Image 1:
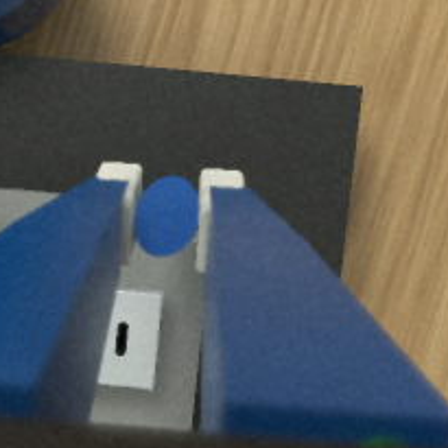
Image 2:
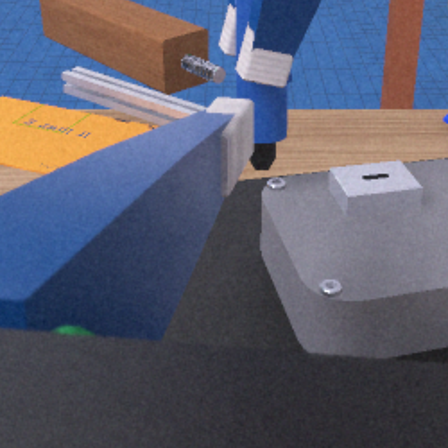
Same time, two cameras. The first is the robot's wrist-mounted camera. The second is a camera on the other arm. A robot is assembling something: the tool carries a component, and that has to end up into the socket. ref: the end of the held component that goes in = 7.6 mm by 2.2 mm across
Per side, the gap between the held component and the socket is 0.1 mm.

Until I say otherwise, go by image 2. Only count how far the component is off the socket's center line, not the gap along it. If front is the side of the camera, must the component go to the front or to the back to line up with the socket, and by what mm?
To the back, 2.1 mm.
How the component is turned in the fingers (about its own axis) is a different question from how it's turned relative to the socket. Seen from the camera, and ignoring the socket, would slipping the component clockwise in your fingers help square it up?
No
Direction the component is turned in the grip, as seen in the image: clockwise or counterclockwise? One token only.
clockwise
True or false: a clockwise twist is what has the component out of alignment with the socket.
True
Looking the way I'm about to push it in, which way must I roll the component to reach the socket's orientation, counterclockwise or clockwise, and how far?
Counterclockwise, 15°.
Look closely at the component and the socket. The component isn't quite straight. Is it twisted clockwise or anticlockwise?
clockwise
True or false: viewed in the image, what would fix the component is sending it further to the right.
True
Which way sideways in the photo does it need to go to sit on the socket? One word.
right
